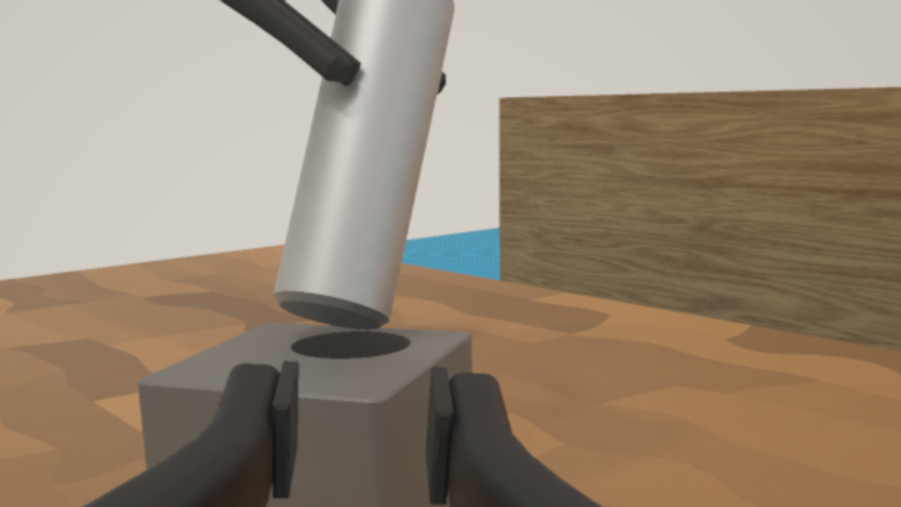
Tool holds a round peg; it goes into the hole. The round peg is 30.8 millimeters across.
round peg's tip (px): [329, 315]
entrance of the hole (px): [350, 344]
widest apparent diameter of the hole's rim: 120 px
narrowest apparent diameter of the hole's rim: 27 px
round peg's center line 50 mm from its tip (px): [369, 133]
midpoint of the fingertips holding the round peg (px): [395, 81]
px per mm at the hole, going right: 3.9
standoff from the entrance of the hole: 7.0 mm
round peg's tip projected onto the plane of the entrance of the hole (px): [331, 342]
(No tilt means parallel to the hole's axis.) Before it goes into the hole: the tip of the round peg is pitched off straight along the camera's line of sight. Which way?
Toward the lens
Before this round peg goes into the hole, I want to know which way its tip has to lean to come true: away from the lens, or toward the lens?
Away from the lens
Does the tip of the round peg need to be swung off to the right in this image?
Yes.
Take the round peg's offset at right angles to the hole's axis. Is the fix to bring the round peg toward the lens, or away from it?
Toward the lens, 3.6 mm.
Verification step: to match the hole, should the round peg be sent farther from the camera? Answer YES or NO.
NO
